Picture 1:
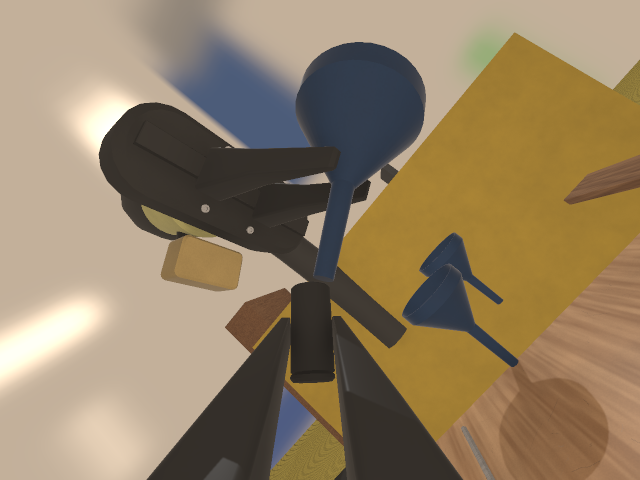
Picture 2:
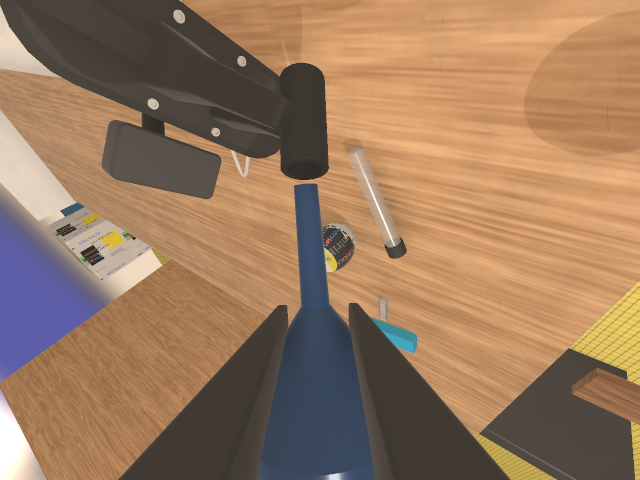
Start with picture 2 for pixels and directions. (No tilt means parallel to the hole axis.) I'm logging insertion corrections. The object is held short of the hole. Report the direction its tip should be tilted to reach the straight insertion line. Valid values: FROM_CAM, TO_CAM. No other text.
FROM_CAM
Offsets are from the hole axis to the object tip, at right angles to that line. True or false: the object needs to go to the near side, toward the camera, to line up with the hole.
True
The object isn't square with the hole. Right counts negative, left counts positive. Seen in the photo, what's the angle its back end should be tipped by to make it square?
3°
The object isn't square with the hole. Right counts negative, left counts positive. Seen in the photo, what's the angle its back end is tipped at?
-3°
